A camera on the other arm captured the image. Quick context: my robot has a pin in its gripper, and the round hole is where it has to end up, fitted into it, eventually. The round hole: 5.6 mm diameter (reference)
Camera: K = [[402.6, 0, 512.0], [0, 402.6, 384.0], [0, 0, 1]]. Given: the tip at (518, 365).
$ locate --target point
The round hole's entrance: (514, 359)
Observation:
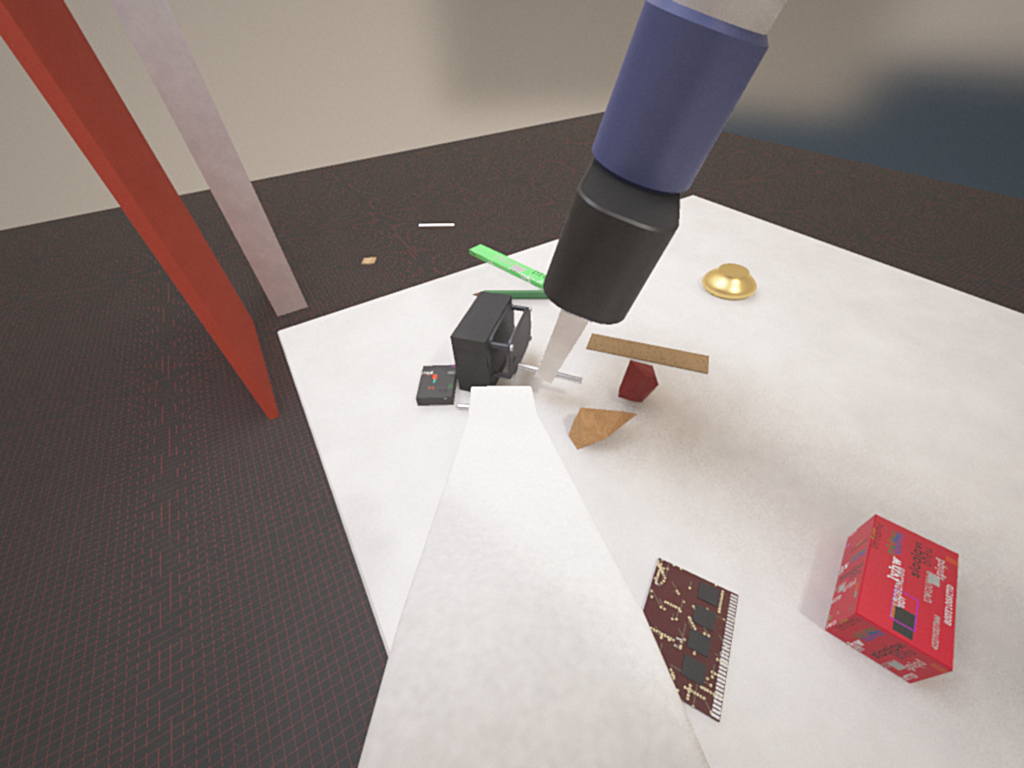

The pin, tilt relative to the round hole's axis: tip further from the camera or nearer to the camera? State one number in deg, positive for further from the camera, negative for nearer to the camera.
-2
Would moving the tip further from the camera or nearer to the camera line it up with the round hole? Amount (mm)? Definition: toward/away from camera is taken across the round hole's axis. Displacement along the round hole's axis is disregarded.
Can't tell exactly from this view: somewhere between 17.0 mm nearer and 2.0 mm nearer. A closer look or another angle would help.
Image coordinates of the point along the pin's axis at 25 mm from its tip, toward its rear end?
(546, 372)
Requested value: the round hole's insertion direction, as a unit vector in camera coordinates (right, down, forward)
[-0.95, -0.19, 0.24]
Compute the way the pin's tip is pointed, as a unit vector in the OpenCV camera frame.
[-0.95, -0.24, 0.20]
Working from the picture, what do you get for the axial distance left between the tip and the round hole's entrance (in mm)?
3.5
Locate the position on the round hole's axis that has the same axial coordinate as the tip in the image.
(518, 360)
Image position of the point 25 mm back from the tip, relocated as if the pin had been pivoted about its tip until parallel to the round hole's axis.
(546, 370)
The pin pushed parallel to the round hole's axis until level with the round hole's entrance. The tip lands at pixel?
(514, 364)
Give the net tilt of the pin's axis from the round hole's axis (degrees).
4
